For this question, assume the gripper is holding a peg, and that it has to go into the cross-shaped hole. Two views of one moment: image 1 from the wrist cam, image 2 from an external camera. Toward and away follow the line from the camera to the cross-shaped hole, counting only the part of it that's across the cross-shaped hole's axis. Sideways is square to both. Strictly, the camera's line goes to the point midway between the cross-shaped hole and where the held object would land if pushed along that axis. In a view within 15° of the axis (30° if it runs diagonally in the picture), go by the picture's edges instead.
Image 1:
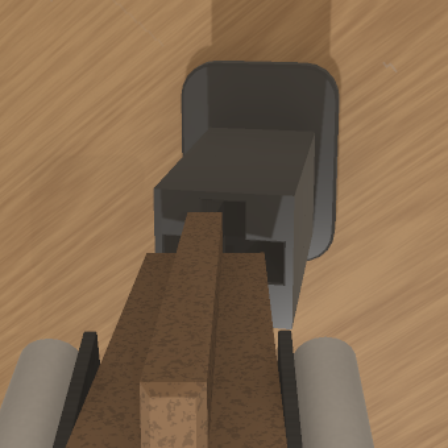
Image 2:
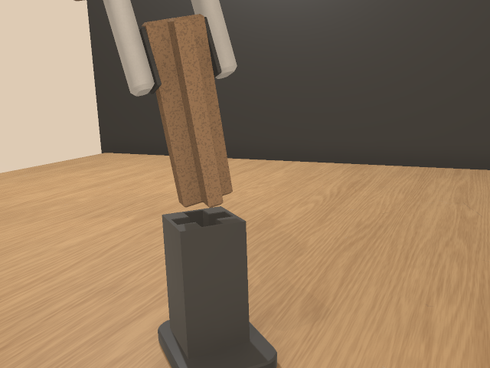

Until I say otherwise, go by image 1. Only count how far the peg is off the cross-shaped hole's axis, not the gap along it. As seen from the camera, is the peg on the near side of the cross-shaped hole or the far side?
near

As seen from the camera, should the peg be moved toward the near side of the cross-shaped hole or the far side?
far

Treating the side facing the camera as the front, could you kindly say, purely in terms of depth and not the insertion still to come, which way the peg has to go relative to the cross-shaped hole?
Toward the back

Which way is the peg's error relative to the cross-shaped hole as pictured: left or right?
Left

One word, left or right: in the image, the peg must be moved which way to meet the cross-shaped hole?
right

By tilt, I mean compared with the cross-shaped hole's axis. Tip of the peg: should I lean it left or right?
Right.

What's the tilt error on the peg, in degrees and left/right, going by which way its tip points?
6° left

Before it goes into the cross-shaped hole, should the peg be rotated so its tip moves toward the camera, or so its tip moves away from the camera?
It should be rotated so its tip moves toward the camera.

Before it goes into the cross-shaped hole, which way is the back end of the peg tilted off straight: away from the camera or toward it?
The back end is tilted 10° toward the camera.

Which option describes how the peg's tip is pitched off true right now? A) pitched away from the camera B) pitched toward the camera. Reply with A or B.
A
